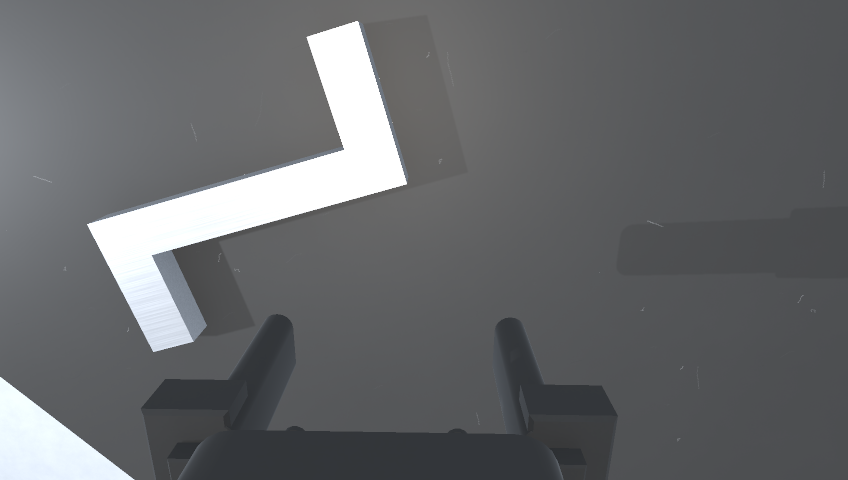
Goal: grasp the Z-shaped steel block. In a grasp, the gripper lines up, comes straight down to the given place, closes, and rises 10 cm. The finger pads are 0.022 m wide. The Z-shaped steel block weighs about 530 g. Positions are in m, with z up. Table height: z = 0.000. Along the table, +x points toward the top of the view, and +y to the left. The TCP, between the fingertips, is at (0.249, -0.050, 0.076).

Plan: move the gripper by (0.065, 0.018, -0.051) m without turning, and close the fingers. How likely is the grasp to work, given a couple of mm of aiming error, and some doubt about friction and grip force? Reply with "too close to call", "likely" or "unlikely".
unlikely
